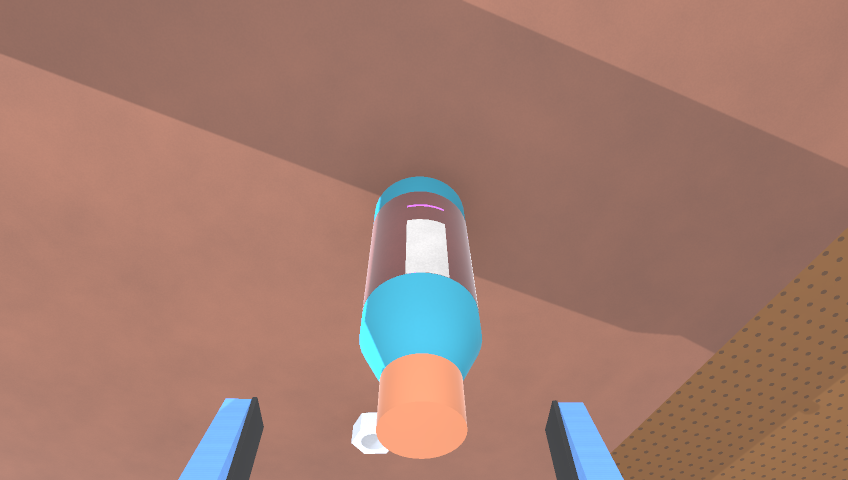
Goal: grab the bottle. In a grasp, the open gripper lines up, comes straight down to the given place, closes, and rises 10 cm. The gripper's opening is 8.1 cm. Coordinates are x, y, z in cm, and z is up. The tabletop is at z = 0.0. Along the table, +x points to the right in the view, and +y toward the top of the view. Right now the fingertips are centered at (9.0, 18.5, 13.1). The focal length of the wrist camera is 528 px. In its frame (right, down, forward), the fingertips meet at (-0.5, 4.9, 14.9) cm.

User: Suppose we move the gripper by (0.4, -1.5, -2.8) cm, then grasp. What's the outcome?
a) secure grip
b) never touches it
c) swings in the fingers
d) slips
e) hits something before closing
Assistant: a

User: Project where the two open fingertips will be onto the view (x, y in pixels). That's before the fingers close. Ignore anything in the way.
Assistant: (300, 371) and (536, 374)

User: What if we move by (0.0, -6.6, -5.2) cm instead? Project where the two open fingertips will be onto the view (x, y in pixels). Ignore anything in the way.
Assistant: (316, 410) and (503, 412)

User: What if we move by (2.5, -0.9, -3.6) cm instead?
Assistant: (362, 341) and (594, 344)

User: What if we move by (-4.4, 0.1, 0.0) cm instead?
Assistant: (102, 412) and (393, 415)
